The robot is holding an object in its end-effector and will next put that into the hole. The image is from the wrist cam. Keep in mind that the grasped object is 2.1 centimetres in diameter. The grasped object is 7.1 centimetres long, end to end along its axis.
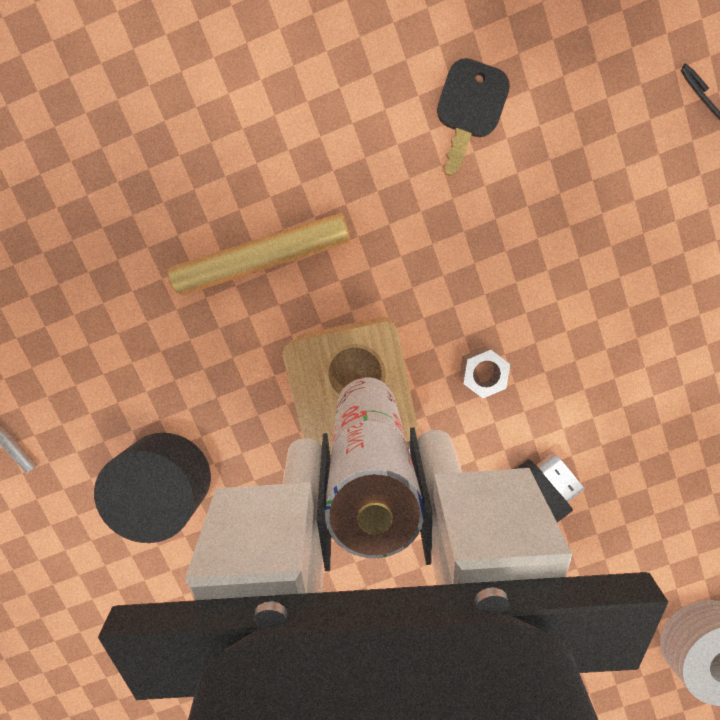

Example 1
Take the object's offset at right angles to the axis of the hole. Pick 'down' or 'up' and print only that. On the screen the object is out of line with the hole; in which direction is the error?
down
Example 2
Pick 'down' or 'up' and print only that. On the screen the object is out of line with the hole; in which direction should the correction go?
up
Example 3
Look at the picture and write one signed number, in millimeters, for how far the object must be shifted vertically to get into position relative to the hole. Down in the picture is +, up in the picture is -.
-5.9 mm
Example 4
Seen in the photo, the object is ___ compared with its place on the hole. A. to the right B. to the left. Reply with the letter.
A
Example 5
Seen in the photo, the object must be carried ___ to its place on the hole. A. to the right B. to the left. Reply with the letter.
B
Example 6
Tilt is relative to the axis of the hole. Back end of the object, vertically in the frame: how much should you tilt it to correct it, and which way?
3°, up
